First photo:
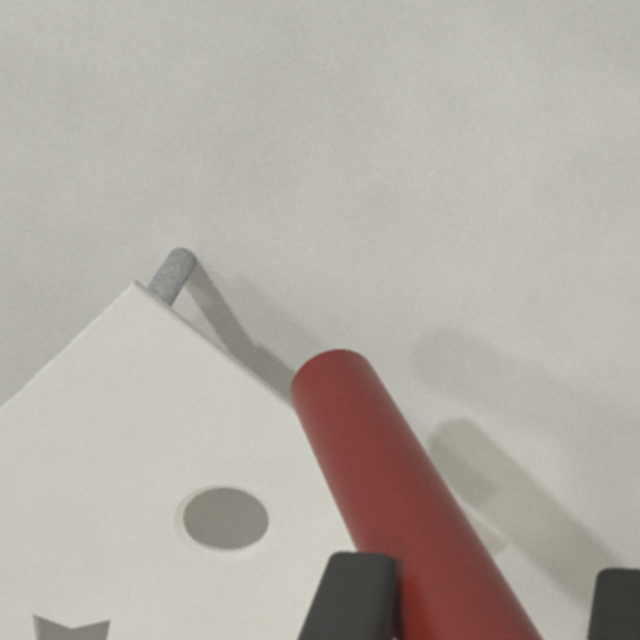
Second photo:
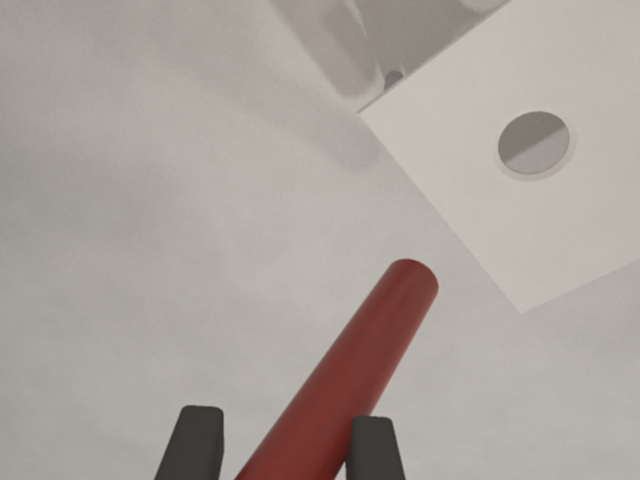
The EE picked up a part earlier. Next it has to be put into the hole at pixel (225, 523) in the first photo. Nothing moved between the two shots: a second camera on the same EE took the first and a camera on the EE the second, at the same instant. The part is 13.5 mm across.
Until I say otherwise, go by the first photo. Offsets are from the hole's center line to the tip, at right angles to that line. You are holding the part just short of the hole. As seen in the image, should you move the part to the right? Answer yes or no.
No

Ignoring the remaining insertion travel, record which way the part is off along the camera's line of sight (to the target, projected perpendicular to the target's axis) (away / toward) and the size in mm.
Toward, 38.6 mm

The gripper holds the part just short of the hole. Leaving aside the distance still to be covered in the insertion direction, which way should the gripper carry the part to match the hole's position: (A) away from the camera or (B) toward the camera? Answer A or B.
A

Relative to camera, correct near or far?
Far

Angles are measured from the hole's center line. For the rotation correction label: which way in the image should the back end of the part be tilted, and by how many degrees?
Left, 19°

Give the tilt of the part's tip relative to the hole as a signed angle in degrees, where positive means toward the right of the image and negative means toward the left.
-19°

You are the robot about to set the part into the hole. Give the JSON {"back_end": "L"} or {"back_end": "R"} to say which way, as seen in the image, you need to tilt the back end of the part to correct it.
{"back_end": "L"}
